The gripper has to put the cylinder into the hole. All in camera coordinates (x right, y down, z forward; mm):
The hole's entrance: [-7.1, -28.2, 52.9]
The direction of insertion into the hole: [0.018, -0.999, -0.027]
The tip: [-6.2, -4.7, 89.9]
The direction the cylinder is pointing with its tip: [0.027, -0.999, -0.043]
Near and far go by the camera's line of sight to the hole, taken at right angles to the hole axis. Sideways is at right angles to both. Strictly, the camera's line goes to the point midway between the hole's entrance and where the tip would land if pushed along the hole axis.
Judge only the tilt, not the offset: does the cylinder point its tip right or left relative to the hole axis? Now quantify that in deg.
0°
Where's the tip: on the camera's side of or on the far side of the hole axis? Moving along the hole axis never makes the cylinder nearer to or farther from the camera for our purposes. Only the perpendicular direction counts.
Far side
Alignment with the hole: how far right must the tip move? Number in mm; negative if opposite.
-4.9
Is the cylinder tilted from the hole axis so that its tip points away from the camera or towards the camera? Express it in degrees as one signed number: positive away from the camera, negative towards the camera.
-1
